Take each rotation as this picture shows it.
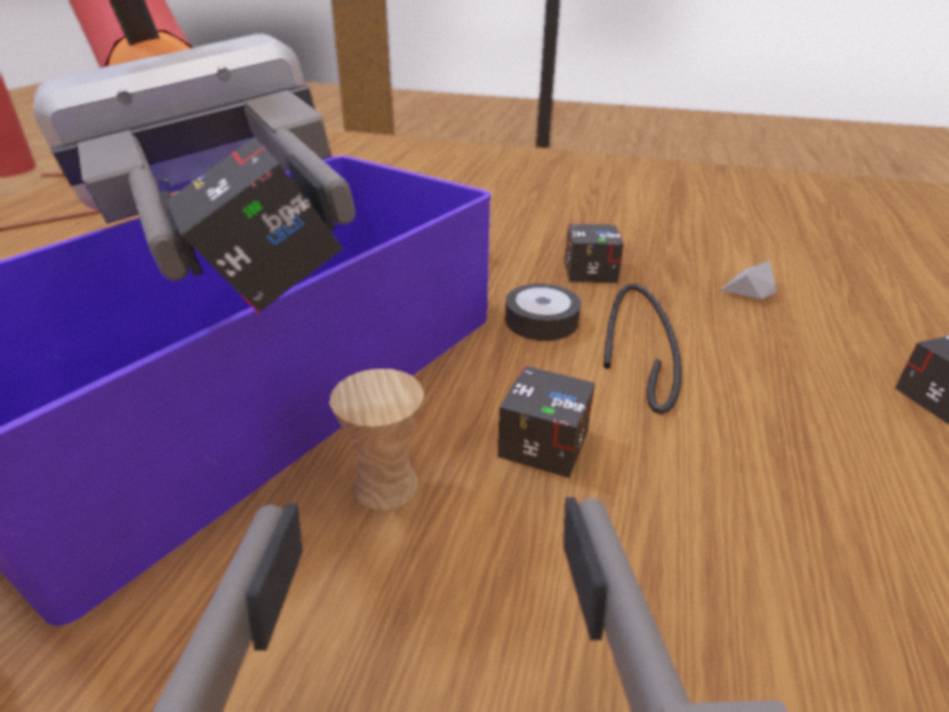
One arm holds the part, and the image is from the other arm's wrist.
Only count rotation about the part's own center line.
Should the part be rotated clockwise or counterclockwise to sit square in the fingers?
clockwise
